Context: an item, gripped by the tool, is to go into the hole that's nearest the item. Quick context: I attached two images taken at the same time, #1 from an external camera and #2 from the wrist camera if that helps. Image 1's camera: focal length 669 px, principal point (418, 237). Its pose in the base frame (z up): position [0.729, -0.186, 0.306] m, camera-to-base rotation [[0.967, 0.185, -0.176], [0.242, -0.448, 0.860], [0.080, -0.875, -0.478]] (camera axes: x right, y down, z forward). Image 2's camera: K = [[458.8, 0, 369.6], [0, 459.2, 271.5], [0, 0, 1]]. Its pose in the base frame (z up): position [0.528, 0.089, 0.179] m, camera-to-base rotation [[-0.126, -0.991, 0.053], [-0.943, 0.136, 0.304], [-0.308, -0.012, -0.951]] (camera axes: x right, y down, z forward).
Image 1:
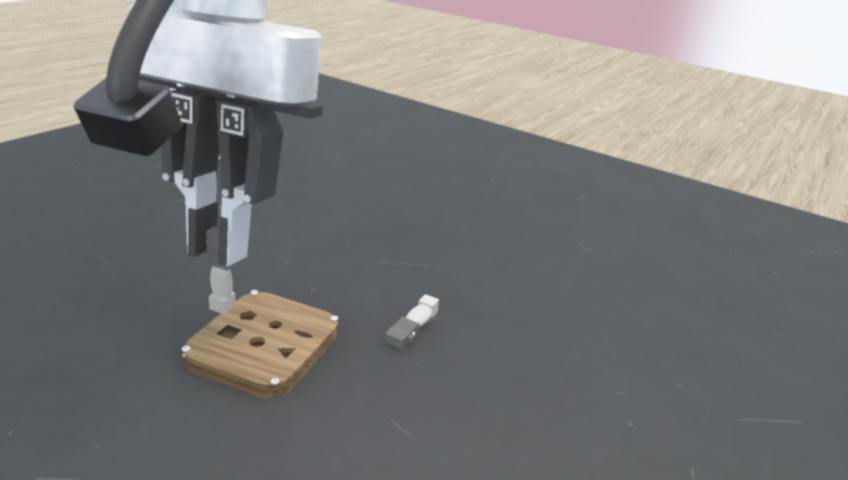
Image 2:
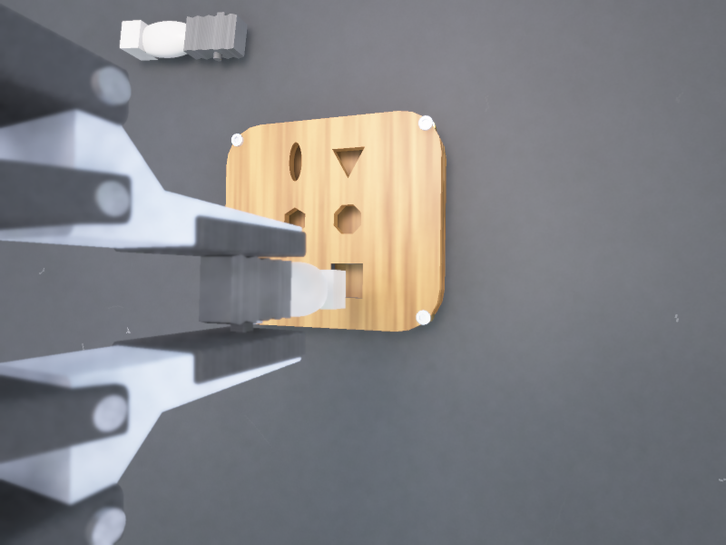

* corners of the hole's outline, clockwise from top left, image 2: (330, 263), (363, 263), (362, 298), (330, 297)
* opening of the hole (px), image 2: (346, 280)
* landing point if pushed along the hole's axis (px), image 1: (224, 332)
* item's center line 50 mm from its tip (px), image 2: (239, 289)
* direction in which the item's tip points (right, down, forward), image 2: [0.32, 0.04, 0.95]
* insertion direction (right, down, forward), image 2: [0.31, 0.01, 0.95]
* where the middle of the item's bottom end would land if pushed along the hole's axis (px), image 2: (350, 287)

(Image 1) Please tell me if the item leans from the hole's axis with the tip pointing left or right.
left

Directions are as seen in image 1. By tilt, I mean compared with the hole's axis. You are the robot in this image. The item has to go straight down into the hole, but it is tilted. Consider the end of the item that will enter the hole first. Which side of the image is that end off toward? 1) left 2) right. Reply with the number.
1

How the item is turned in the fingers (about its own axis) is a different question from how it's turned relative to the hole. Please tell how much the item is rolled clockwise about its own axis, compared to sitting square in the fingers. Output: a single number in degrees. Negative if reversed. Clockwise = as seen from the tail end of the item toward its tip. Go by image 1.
0
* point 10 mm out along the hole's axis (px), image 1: (228, 320)
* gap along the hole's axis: 20.3 mm
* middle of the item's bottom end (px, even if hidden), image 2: (329, 289)
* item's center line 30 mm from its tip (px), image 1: (221, 269)

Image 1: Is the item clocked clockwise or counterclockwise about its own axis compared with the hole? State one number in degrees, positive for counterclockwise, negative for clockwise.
0
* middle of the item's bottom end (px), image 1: (222, 307)
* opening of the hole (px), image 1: (229, 331)
